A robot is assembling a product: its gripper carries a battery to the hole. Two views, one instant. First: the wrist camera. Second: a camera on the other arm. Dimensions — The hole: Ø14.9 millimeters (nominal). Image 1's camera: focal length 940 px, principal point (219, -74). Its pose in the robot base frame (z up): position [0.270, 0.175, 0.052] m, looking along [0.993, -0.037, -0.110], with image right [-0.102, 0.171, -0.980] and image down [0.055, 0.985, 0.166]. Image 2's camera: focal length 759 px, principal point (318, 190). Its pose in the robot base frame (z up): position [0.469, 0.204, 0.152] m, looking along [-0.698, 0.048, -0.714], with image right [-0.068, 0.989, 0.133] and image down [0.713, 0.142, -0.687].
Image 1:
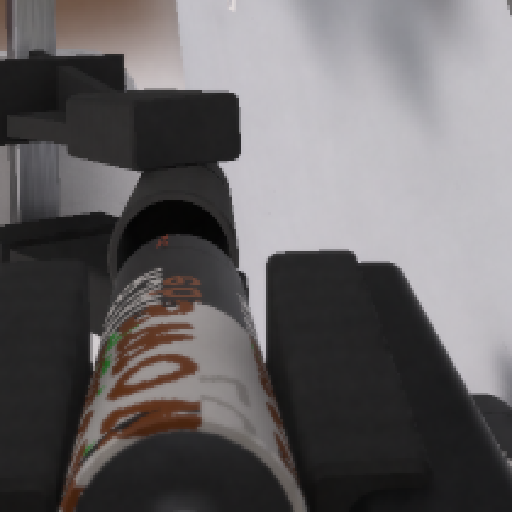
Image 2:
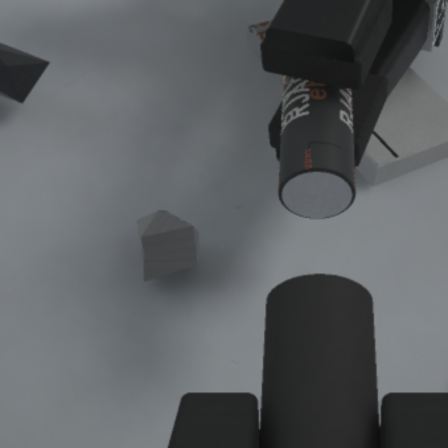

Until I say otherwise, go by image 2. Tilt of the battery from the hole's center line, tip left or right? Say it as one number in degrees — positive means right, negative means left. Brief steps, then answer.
Tip at (317, 195)
20 mm back along its center line: (317, 120)
If it were straight, that would be at (317, 118)
The difference has a component of 0.0 px right
At about 4.99 px/mm, that's 0.0 / 4.99 = 0.0 mm
Its rear end leans asin(0.0 / 20) = 0° that way
So: 0
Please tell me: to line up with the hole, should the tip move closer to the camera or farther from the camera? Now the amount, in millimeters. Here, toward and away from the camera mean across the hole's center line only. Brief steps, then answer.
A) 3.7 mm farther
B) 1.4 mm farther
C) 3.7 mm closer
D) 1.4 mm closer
Image 2: tip at (317, 195), hole at (319, 301)
Image 1: tip at (178, 302), hole at (173, 257)
Let g be the gap along the axis, d the offset away from image 2's camera, and s the offset to the right in image 2
s ≈ -0.4 mm
In image 2 it looks 19.2 mm out along the axis: 0.86 g - 0.52 d = 19.2
In image 1 it looks 1.3 mm across the axis (right is positive): 0.98 d + 0.21 s = 1.3
Solving: g = 23.2 mm, d = 1.4 mm
So: D
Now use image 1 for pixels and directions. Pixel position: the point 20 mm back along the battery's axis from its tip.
(179, 366)
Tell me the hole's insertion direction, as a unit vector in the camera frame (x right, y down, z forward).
[-0.01, 0.12, 0.99]
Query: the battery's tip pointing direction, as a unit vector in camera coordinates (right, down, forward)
[-0.05, 0.12, 0.99]
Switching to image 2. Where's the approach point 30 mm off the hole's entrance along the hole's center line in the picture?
(319, 163)
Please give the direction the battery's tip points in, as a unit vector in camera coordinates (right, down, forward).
[0.00, 0.75, -0.66]
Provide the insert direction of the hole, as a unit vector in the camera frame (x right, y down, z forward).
[0.00, 0.77, -0.63]
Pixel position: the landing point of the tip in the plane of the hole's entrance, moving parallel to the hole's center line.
(316, 306)
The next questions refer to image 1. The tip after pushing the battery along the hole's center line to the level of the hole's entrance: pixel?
(184, 253)
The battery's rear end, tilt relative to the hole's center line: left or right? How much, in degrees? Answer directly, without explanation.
2° right
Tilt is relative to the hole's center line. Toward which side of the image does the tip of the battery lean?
Left
